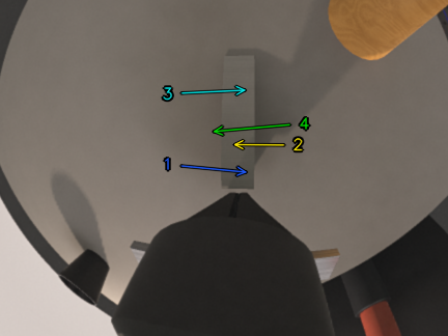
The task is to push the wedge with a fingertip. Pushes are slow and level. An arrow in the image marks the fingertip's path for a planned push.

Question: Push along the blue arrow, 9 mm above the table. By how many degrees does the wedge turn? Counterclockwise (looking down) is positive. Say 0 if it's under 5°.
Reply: 35

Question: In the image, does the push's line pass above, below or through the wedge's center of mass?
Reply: Below it

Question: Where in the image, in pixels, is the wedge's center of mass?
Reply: (239, 133)

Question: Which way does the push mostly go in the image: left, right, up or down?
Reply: right
